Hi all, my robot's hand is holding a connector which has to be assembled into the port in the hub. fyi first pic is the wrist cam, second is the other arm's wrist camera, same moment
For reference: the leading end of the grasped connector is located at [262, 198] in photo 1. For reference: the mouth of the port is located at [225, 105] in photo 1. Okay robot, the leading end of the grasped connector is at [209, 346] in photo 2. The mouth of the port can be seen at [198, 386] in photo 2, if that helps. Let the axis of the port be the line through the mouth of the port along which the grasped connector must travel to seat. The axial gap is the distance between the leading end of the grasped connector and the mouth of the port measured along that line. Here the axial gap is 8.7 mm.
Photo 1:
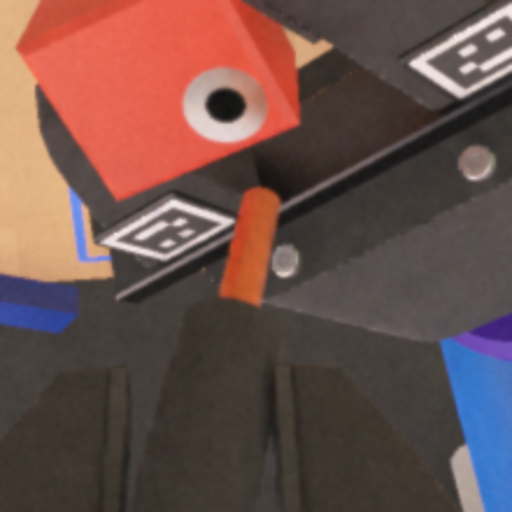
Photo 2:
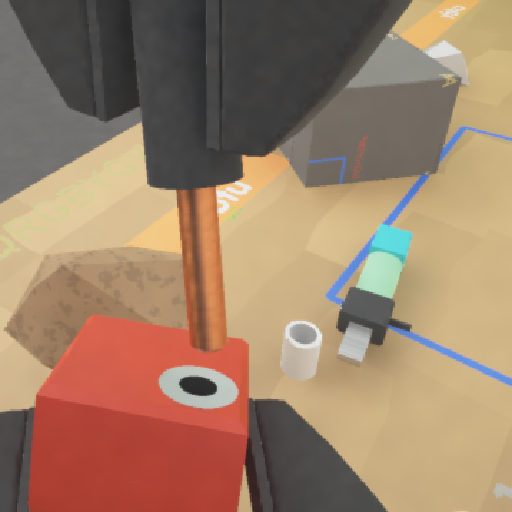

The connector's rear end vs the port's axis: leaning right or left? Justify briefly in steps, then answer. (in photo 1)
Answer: Tip at [262, 198]
30 mm back along its center line: [205, 454]
If it were straight, that would be at [261, 428]
The difference has a component of 54.9 px left
At about 12.78 px/mm, that's 54.9 / 12.78 = 4.3 mm
Its rear end leans asin(4.3 / 30) = 8° that way, so its tip points right
Answer: Left

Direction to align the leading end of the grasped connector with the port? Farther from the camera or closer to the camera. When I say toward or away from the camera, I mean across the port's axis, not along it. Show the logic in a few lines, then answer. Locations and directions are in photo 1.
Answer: Photo 1: tip at [262, 198], port at [225, 105]
Photo 2: tip at [209, 346], port at [198, 386]
Let g be the gap along the axis, d the offset away from photo 1's camera, and s the offset to the right in photo 1
s ≈ 4.4 mm
In photo 1 it looks 9.5 mm out along the axis: 0.5 g + 0.86 d - 0.04 s = 9.5
In photo 2 it looks 4.0 mm out along the axis: 0.88 g - 0.42 d - 0.25 s = 4.0
Solving: g = 8.7 mm, d = 6.2 mm
Answer: Closer

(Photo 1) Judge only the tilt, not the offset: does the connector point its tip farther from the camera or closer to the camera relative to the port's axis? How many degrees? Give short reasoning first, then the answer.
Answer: If it were straight, the connector would be seen about 35° from end-on
It's seen about 43° from end-on
Its rear end leans 43 - 35 = 8° farther from the camera, so its tip points closer to the camera
Answer: 8 deg closer

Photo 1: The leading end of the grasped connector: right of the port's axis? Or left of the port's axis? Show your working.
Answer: Tip at [262, 198], port at [225, 105]
Gap along the axis ≈ 8.7 mm
Pushed straight in, it lands at [262, 153]
Its miss has a component of 38.7 px right
Scale that way ≈ 8.86 px/mm
Offset = 38.7 / 8.86 = 4.4 mm
Answer: Right
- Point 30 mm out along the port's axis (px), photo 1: [211, 286]
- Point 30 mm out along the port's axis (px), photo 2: [227, 138]
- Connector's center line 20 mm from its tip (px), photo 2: [193, 159]
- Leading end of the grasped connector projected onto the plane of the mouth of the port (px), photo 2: [200, 422]

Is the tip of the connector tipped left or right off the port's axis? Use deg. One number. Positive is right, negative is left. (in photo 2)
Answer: 11

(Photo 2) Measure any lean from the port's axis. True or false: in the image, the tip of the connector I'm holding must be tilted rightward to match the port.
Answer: False
